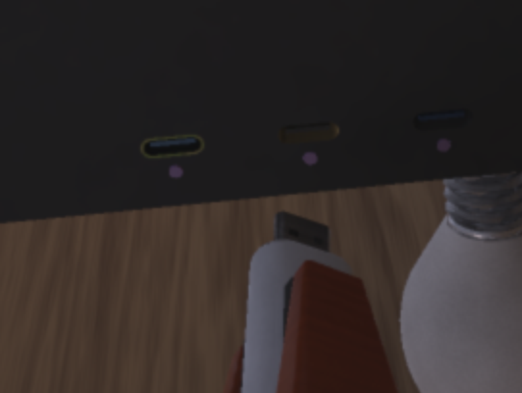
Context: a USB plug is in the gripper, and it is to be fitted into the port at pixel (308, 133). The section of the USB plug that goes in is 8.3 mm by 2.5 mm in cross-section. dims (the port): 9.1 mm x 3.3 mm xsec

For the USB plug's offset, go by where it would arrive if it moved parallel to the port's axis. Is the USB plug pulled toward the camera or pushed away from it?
pushed

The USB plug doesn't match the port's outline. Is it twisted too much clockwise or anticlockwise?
clockwise

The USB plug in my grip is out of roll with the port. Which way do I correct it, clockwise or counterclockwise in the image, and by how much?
Counterclockwise, by 28°.

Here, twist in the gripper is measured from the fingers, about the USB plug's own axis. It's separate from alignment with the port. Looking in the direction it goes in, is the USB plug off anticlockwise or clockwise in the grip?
anticlockwise

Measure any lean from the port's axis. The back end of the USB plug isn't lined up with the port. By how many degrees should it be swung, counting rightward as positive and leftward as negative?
+4°

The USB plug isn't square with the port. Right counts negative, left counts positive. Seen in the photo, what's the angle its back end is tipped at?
4°

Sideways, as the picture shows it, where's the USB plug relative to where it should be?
Too far left
